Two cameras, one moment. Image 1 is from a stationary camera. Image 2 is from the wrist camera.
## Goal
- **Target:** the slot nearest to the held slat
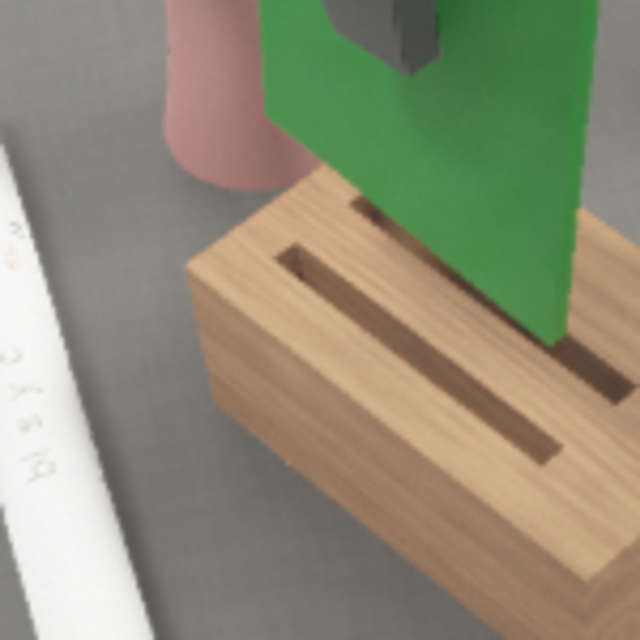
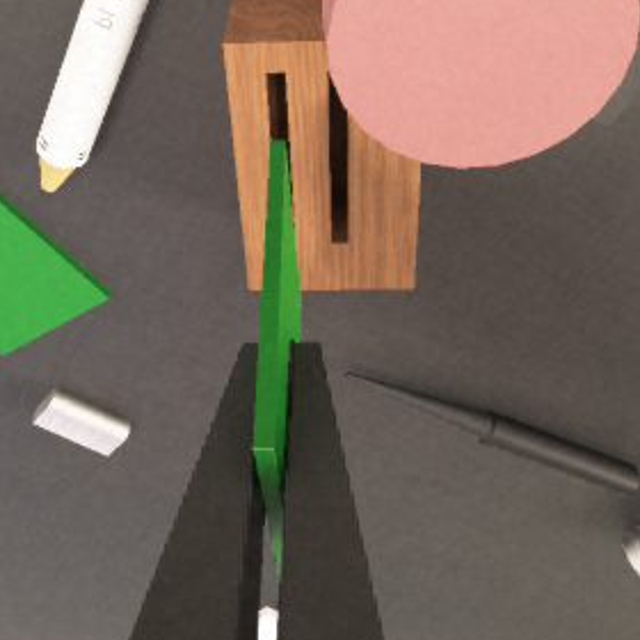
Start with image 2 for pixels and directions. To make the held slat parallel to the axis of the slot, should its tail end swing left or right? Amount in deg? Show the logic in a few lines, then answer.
Leading end at (287, 225)
50 mm back along its center line: (280, 455)
If it were straight, that would be at (275, 435)
The difference has a component of 5.7 px right
At about 6.38 px/mm, that's 5.7 / 6.38 = 0.9 mm
Its tail end leans asin(0.9 / 50) = 1° that way, so its leading end points left
Answer: Left, 1°

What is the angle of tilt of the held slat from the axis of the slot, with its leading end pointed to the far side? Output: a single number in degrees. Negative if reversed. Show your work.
Leading end at (287, 225)
50 mm back along its center line: (280, 455)
If it were straight, that would be at (275, 435)
The difference has a component of 21.7 px to the far side
At about 3.88 px/mm, that's 21.7 / 3.88 = 5.6 mm
Its tail end leans asin(5.6 / 50) = 6° that way, so its leading end points to the near side
Answer: -6

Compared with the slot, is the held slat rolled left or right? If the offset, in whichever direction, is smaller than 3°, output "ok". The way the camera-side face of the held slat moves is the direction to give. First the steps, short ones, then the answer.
Across its leading end, its midline runs from (280, 225) to (294, 224)
Matched to the slot, that would run from (280, 225) to (294, 225)
So it's rolled about 1° left
Answer: ok

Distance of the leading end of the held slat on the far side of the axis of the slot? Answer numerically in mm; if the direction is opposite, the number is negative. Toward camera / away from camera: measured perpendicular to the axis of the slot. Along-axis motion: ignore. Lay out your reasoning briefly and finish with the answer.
Image 2: leading end at (287, 225), slot at (281, 164)
Image 1: leading end at (413, 223), slot at (415, 351)
Let g be the gap along the axis, d the offset away from image 2's camera, and s the offset to the right in image 2
s ≈ 1.9 mm
In image 2 it looks 12.1 mm out along the axis: 0.6 g + 0.8 d - 0.01 s = 12.1
In image 1 it looks 14.5 mm out along the axis: 0.64 g - 0.64 d + 0.42 s = 14.5
Solving: g = 20.9 mm, d = -0.5 mm
Answer: -0.5
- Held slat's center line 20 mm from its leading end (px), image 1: (415, 107)
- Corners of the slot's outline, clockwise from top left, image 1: (271, 259), (296, 240), (566, 447), (541, 467)
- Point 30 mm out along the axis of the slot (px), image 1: (395, 177)
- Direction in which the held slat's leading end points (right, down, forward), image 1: [-0.10, 0.46, 0.88]
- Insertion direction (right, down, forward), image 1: [-0.01, 0.53, 0.85]
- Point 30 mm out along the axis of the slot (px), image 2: (275, 256)
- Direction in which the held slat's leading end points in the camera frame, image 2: [0.03, -0.68, 0.74]
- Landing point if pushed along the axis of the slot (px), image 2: (290, 163)
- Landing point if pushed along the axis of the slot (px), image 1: (426, 341)

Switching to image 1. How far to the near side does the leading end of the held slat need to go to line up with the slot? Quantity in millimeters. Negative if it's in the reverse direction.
1.4
